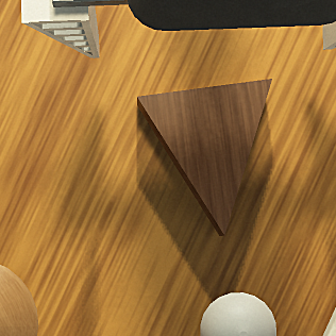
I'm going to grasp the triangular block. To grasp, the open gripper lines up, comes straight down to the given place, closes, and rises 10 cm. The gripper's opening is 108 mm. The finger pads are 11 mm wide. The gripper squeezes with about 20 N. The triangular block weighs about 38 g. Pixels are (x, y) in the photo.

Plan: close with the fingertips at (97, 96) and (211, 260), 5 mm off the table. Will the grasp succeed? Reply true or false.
false
